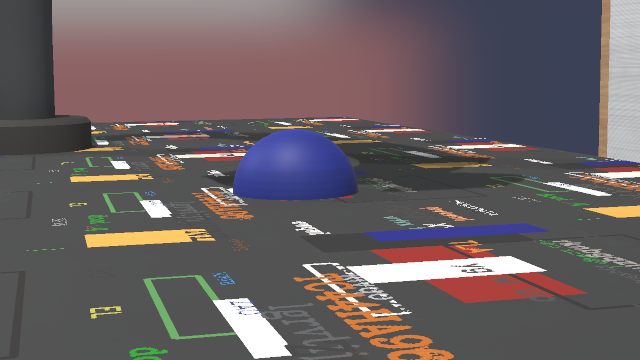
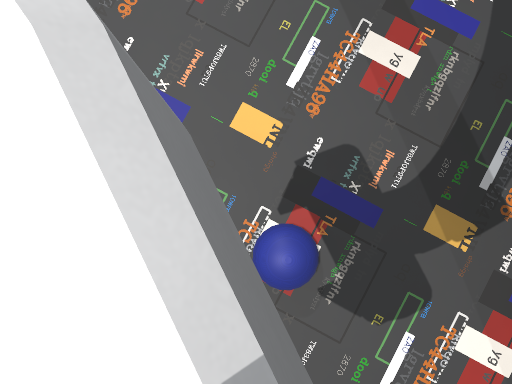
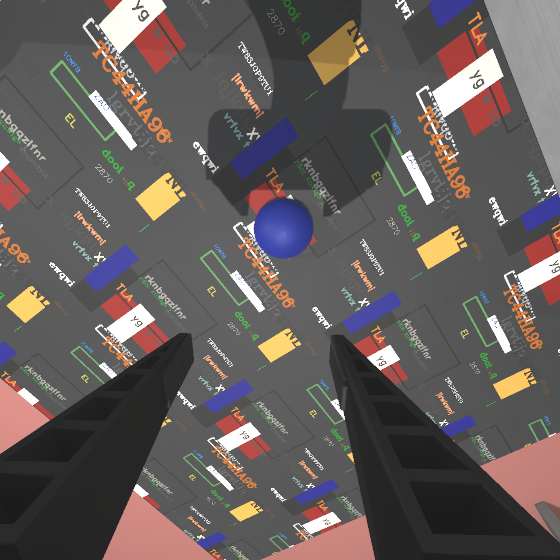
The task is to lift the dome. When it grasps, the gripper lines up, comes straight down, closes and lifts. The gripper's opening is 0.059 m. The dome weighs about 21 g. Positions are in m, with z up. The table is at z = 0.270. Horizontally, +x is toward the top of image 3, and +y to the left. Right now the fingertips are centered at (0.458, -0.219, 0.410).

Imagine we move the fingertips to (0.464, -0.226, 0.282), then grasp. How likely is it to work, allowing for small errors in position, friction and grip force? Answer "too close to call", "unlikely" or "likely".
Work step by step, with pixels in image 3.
Open fingertips: (245, 257) and (315, 258)
Their height above the table: 0.012 m
Way in: clear.
The fingers overlap it by 0.008 m from their tips.
They meet a corner or a slope.
That's too steep for friction to hold.
Answer: unlikely

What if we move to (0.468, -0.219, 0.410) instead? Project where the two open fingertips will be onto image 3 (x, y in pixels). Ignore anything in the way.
(190, 326) and (331, 327)

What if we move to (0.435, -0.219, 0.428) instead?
(185, 419) and (333, 422)

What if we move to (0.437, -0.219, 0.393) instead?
(207, 362) and (322, 364)

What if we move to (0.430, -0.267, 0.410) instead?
(302, 400) and (431, 402)

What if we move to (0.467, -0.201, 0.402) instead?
(155, 317) and (286, 319)

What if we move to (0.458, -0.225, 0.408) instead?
(207, 343) and (341, 345)

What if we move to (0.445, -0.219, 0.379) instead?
(212, 335) and (320, 336)

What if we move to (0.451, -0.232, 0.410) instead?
(222, 359) and (357, 361)
